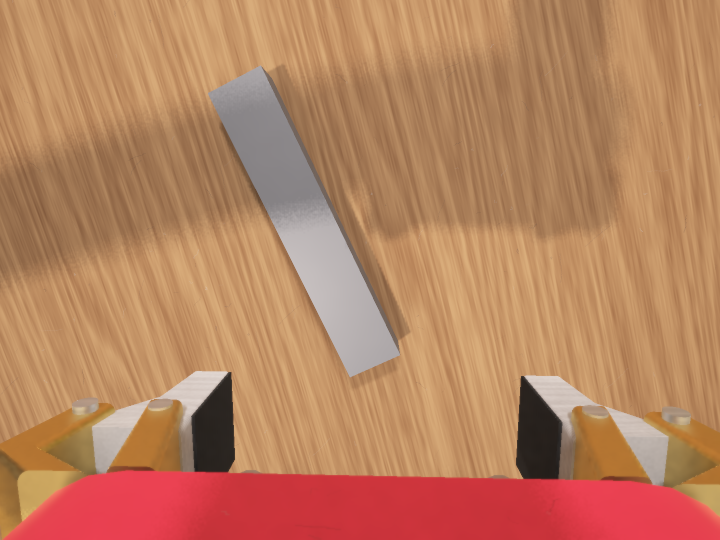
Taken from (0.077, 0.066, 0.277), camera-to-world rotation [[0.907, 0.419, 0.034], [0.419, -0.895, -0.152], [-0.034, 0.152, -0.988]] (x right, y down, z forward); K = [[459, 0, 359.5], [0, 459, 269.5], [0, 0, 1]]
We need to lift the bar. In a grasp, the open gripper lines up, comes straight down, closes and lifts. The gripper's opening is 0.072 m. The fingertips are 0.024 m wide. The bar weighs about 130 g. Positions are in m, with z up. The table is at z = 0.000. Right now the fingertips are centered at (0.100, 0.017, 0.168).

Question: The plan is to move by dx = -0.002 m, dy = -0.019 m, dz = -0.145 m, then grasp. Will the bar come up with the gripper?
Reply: Yes

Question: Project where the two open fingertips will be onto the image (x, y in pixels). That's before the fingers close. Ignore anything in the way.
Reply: (294, 324) and (420, 326)

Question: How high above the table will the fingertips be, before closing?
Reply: 0.023 m
